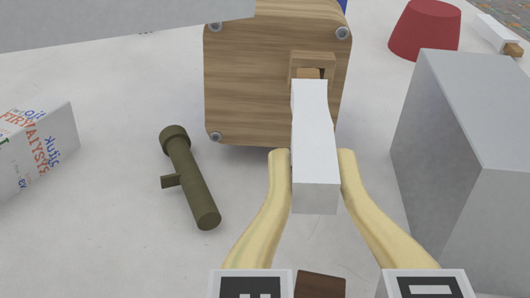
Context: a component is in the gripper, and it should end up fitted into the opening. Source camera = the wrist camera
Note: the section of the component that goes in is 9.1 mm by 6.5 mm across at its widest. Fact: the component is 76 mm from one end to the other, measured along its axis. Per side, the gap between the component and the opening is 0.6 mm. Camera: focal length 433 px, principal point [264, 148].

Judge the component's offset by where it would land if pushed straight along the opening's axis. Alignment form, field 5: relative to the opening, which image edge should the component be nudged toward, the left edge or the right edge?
Right edge
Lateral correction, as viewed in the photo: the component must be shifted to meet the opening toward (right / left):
Right
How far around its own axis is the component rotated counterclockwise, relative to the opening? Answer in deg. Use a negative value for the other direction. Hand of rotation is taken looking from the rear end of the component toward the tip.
4
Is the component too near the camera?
Yes
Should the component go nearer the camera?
No
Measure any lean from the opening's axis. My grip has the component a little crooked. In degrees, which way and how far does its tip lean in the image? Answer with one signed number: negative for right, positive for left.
-3°
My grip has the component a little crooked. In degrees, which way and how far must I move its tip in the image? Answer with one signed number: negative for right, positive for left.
3°
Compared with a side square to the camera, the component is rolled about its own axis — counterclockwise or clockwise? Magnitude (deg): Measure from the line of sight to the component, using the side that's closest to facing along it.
7 degrees clockwise
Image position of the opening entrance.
[311, 75]
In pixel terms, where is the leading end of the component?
[307, 72]
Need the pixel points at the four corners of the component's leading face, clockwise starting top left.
[300, 67], [314, 67], [314, 76], [300, 76]
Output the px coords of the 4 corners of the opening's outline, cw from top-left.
[300, 66], [325, 68], [322, 84], [298, 83]
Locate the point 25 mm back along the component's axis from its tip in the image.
[309, 103]
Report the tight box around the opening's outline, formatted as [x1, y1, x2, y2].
[298, 66, 325, 84]
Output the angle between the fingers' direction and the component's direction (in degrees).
3
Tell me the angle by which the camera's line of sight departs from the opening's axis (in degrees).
28
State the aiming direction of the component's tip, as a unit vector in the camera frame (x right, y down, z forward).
[0.05, -0.61, 0.79]
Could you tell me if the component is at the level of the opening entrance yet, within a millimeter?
Yes
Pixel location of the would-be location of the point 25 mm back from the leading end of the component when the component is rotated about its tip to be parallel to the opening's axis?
[312, 103]
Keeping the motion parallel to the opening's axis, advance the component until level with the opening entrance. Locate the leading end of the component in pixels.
[307, 71]
